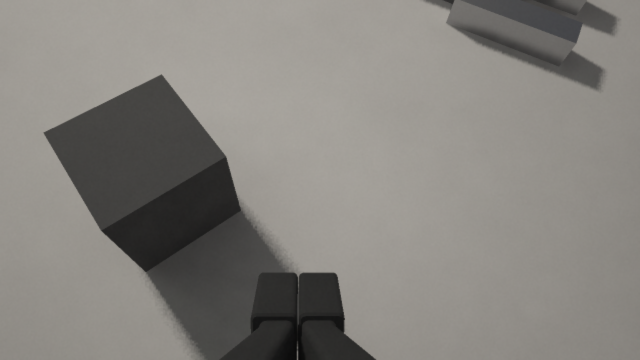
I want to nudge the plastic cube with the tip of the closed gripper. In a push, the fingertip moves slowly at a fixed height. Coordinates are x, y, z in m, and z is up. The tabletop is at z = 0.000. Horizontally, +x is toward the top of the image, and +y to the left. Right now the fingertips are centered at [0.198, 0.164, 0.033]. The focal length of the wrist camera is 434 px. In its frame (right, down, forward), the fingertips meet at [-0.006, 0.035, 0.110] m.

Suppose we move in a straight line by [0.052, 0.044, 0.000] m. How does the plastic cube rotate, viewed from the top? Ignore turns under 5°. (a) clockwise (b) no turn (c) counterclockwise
c

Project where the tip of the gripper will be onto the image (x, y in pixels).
[158, 141]

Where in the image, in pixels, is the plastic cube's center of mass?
[153, 176]

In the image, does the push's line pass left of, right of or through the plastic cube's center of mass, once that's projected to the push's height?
Right of it
